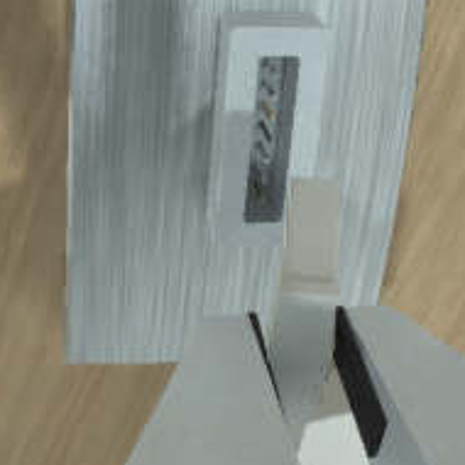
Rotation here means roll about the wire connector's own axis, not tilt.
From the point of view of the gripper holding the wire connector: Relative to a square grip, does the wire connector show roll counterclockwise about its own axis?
yes
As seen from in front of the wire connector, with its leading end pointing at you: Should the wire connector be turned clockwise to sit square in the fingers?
no
